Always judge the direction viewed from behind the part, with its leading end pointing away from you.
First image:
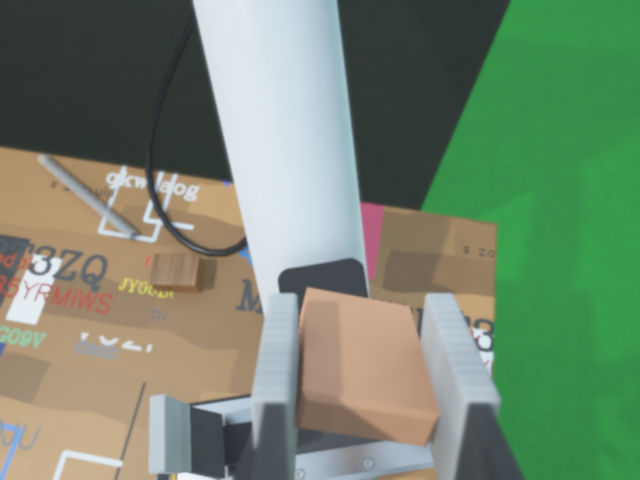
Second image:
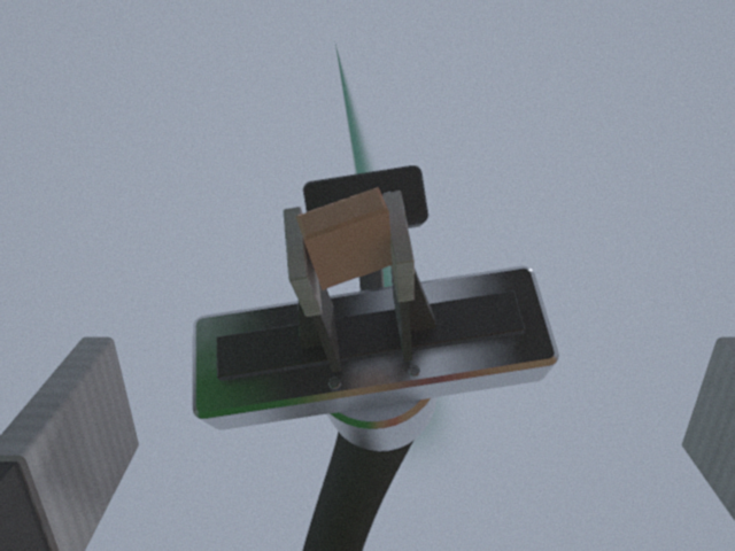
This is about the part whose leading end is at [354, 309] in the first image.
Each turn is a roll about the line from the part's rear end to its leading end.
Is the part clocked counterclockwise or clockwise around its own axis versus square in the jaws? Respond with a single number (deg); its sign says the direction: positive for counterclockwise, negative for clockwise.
-12.2
